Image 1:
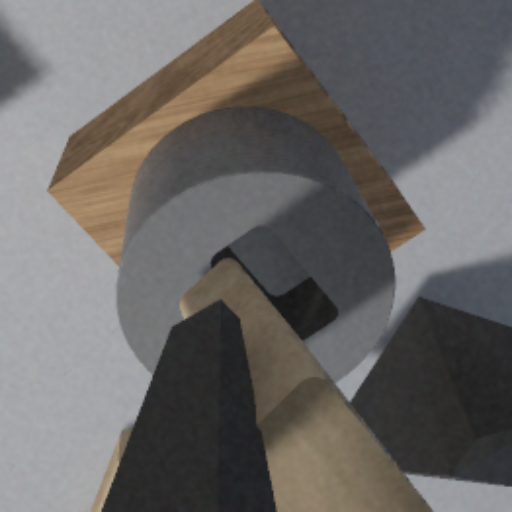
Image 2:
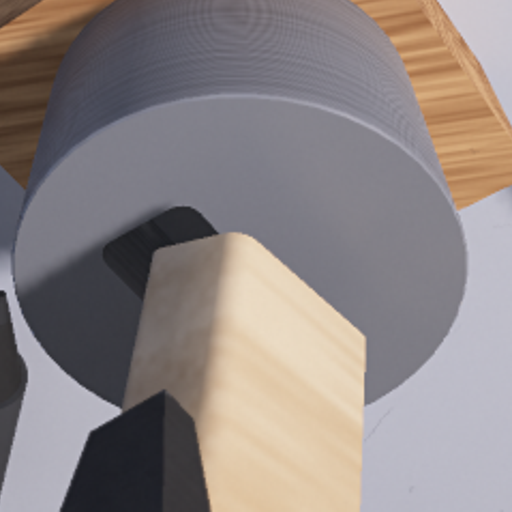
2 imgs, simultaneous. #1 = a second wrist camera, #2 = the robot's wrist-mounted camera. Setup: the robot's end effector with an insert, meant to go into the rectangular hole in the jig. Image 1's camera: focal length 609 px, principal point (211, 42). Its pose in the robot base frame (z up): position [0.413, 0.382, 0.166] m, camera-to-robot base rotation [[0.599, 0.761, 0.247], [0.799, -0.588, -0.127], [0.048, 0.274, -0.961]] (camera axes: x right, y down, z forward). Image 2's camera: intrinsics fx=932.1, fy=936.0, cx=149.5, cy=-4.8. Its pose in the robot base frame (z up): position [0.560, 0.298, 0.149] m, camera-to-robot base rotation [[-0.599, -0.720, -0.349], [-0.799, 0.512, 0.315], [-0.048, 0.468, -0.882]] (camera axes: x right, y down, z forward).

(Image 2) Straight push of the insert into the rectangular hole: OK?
Not yet. Tilt the insert's tail end 9° to the right and 18° toward the viewer, pivoting on its leading end. Move the insert 7 mm to the left and 5 mm away from the viewer. Then slide it straight in.
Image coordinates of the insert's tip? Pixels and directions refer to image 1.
(246, 330)
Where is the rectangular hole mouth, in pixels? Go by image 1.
(275, 288)
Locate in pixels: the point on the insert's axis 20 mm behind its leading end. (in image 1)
(277, 383)
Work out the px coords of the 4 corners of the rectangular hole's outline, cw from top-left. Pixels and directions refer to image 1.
(204, 260), (264, 220), (343, 315), (286, 351)
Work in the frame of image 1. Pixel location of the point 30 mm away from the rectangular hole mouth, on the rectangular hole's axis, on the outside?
(305, 419)
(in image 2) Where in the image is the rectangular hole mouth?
(206, 296)
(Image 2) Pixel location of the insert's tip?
(261, 298)
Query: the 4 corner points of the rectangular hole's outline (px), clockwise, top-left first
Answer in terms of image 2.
(93, 250), (187, 198), (315, 339), (223, 382)
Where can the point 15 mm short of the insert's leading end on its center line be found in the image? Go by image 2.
(246, 431)
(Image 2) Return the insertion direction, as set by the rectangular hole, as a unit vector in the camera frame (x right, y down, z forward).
[0.05, -0.47, 0.88]
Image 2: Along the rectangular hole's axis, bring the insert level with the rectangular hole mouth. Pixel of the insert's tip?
(259, 266)
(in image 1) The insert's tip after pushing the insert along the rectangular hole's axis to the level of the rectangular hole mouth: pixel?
(243, 311)
